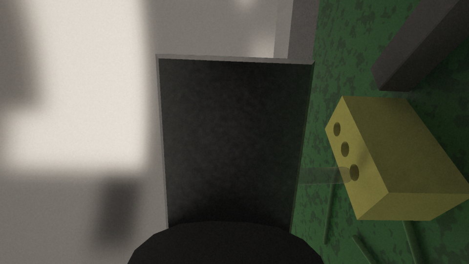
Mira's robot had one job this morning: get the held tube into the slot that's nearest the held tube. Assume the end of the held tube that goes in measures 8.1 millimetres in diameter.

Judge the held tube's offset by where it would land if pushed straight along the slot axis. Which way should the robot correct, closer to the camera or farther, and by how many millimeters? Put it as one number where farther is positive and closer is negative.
+1.8 mm

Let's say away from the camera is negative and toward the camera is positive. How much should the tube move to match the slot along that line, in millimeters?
-1.8 mm

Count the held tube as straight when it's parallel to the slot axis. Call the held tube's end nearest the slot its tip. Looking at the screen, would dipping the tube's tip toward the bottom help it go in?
Yes

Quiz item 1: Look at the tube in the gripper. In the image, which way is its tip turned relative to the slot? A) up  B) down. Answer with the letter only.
A

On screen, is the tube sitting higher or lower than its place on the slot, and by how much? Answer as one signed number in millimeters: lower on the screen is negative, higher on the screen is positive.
-1.2 mm
